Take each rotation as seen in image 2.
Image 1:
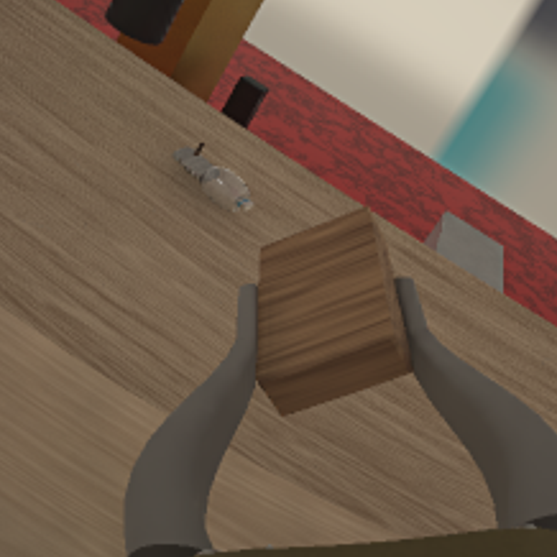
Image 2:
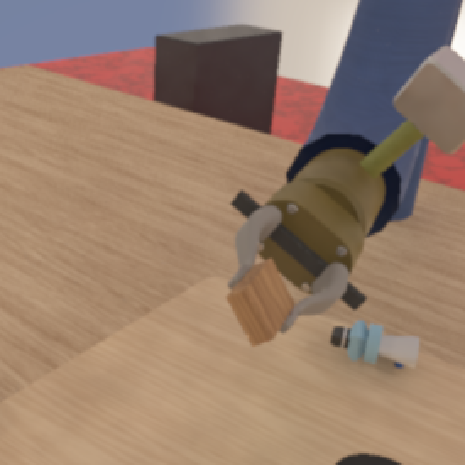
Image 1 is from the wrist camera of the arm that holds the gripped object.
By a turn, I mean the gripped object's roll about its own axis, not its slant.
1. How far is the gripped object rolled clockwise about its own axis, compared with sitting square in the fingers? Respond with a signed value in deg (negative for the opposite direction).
23
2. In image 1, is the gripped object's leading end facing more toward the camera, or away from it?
away
